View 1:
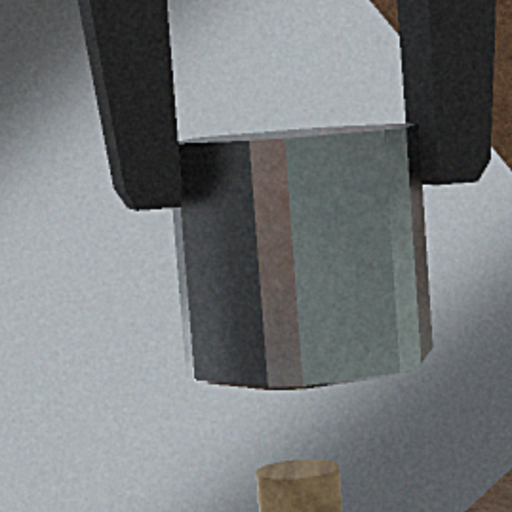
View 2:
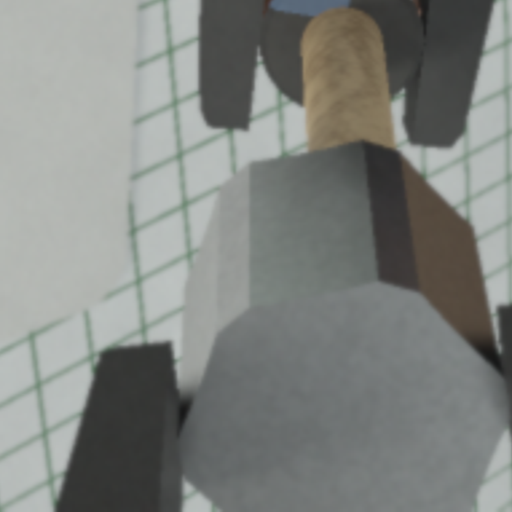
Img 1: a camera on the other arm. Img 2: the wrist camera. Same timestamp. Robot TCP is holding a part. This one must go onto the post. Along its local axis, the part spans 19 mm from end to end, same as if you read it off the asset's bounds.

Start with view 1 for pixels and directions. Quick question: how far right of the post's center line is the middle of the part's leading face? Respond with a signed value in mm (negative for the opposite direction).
1.8
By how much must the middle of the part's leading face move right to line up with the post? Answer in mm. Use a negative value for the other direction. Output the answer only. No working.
-1.8
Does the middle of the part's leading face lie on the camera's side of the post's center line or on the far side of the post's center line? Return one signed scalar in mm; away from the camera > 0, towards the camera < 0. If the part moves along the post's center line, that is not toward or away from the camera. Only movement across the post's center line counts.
1.6
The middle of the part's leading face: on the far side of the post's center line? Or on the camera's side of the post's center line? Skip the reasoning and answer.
Far side
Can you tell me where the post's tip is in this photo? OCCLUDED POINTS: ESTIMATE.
(297, 468)
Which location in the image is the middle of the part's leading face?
(311, 364)
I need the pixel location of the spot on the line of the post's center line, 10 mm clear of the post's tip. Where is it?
(288, 347)
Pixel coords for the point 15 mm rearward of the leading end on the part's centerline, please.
(298, 182)
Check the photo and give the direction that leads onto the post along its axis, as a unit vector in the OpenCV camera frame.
[0.07, 0.99, 0.09]
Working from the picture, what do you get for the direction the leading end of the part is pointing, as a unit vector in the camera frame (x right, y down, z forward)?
[0.07, 0.99, 0.12]
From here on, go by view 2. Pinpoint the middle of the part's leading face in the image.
(332, 270)
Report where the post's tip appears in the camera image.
(355, 193)
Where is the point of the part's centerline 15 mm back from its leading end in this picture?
(341, 392)
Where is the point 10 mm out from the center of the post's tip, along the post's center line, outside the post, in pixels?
(362, 266)
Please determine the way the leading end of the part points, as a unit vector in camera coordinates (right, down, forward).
[-0.05, -0.27, 0.96]
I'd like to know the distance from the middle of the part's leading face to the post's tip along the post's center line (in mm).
8.2 mm
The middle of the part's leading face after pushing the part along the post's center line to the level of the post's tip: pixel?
(328, 210)
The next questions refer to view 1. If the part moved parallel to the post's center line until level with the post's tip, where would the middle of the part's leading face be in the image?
(319, 462)
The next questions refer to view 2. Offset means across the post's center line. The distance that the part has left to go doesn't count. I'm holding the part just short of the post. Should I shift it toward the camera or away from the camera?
I should shift it toward the camera.
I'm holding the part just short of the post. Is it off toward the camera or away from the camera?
It's off away from the camera.
